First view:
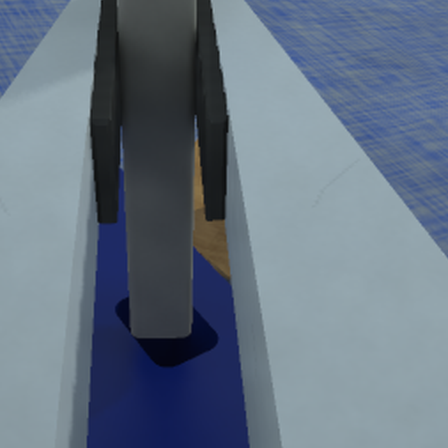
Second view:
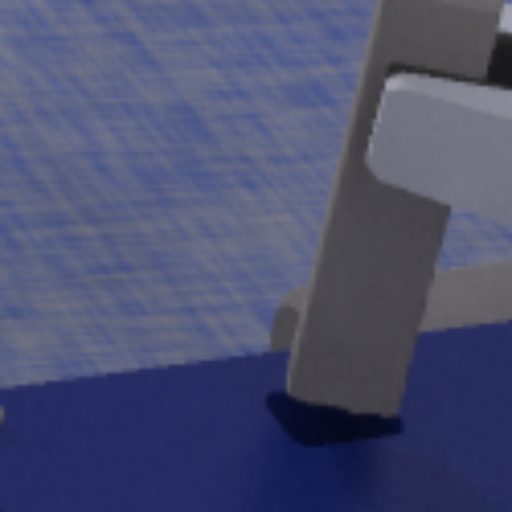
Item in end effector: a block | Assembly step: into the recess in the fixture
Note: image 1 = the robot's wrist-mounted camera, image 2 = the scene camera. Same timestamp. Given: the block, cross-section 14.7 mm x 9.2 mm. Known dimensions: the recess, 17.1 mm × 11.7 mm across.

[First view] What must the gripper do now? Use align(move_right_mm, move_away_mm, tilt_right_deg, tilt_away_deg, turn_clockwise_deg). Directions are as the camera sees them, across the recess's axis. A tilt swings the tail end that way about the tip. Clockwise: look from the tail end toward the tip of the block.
align(0.8, 0.1, -1, -1, -30)
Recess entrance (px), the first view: [165, 323]
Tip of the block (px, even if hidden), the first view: [160, 307]
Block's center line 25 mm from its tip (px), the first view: [158, 187]
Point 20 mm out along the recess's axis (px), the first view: [163, 235]
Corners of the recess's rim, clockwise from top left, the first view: [108, 304], [169, 279], [225, 342], [161, 373]
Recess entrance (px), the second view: [334, 413]
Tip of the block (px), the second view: [341, 392]
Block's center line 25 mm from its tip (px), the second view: [381, 236]
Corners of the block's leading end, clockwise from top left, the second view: [294, 367], [390, 385], [389, 418], [292, 399]
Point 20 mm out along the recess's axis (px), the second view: [368, 291]
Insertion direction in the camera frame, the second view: [-0.16, 0.83, 0.53]
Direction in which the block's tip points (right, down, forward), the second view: [-0.14, 0.84, 0.52]
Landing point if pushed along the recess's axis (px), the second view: [335, 416]
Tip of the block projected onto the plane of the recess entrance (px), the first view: [161, 324]
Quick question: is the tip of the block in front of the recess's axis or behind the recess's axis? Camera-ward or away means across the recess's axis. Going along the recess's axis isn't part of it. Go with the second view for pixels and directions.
In front
